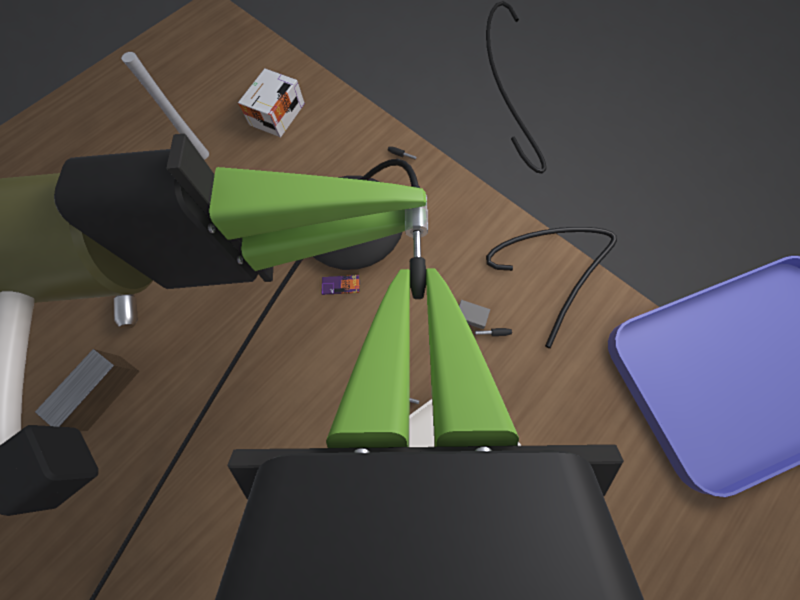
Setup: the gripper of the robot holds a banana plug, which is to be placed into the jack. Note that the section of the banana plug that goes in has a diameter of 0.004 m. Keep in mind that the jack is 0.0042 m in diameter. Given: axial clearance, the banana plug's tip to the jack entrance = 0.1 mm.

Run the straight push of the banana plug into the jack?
Yes. It's lined up and straight, so guide it straight in.
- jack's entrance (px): (416,231)
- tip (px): (416,232)
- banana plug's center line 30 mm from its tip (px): (417,280)
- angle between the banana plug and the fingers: 30°
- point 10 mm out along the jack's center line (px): (417,247)
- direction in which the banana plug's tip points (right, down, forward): [-0.01, -0.92, 0.39]
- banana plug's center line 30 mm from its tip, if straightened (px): (417,280)
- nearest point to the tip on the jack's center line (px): (416,232)
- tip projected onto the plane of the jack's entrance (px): (416,231)
